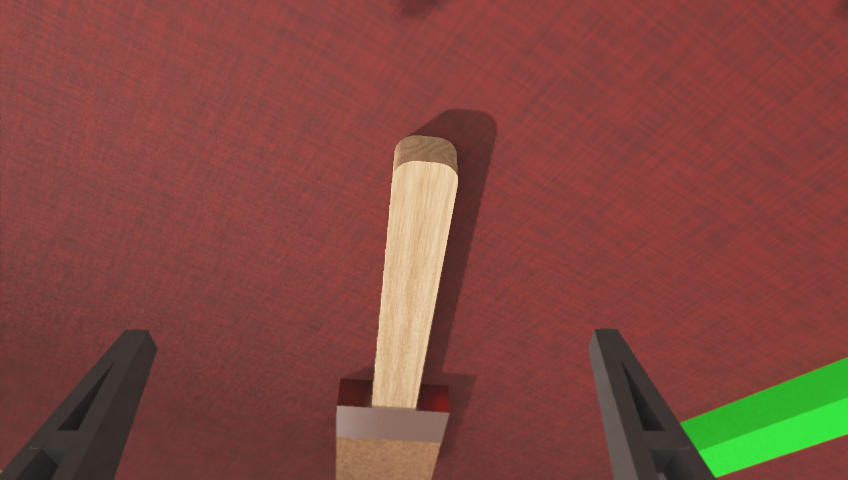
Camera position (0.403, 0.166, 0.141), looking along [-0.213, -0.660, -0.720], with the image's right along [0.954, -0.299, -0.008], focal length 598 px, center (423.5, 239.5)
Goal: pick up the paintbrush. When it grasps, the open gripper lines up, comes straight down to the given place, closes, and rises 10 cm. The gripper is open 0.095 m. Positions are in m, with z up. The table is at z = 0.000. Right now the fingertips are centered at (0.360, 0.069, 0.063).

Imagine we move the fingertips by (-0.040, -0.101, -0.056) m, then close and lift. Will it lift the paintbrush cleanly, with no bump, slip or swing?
Yes
